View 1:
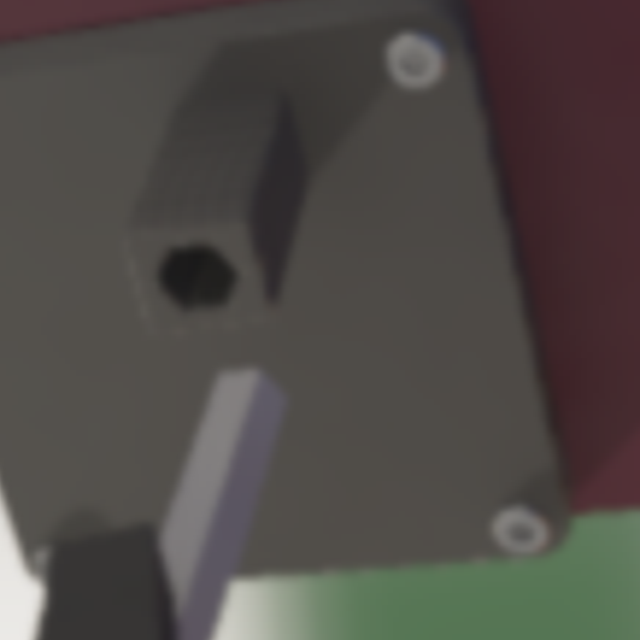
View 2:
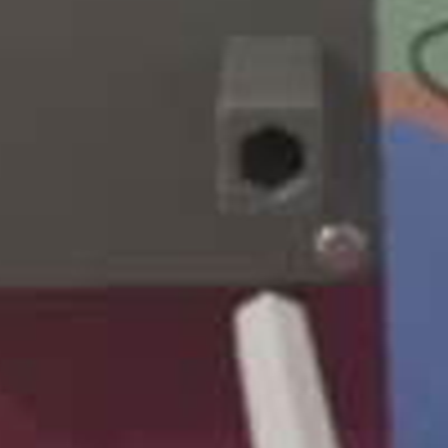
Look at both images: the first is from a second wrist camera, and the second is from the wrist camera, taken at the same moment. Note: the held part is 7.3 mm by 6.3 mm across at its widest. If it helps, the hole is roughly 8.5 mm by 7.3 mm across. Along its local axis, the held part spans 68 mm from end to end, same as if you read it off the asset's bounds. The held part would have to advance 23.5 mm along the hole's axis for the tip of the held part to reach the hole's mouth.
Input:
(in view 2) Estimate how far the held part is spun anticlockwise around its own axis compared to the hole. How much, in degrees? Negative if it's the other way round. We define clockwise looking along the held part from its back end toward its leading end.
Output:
0
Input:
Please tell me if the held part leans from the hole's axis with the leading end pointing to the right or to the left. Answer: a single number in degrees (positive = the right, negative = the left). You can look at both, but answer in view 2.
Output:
-6
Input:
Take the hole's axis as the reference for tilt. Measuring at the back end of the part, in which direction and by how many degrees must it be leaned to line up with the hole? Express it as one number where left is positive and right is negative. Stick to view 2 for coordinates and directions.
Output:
+6°
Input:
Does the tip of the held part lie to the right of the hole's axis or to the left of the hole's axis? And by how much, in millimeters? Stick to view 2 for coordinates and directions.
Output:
0.4 mm right
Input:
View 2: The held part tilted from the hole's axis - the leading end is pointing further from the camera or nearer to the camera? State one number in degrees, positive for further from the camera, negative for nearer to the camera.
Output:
-1
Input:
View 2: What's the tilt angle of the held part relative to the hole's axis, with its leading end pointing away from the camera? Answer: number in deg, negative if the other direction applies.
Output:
-1
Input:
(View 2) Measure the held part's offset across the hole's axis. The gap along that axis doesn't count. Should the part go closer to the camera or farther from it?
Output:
Closer
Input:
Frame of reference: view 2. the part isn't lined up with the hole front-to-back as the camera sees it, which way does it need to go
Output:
forward, toward the camera
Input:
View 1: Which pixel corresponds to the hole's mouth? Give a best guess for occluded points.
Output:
(198, 278)
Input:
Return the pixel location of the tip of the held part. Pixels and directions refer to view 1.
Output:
(247, 402)
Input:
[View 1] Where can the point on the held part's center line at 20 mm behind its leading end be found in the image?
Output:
(210, 515)
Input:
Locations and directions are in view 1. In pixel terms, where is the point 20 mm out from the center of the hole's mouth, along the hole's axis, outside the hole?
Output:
(161, 389)
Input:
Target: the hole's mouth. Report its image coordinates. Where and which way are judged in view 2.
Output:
(271, 161)
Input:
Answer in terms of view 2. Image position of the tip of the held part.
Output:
(269, 327)
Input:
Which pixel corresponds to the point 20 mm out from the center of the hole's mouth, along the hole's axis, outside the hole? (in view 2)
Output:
(269, 229)
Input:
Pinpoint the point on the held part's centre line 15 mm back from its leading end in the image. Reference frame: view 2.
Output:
(285, 402)
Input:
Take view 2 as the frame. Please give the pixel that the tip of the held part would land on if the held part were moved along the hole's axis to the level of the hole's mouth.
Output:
(272, 236)
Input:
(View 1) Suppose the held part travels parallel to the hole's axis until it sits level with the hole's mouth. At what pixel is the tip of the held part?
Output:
(283, 269)
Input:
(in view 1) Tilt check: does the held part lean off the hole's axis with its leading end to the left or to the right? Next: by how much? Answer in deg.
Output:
2° right
